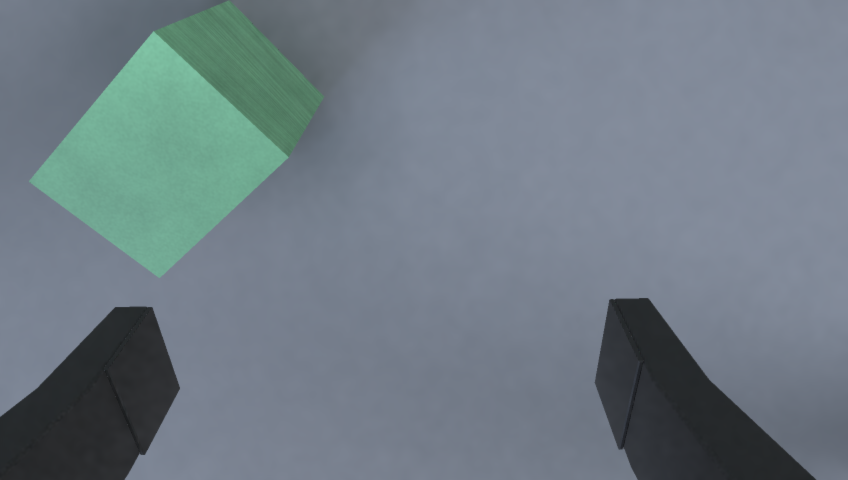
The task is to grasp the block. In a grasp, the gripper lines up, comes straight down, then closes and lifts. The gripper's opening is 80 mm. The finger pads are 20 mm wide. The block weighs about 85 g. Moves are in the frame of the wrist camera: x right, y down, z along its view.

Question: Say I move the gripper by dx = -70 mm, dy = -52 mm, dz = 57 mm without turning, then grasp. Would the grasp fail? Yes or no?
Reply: Yes
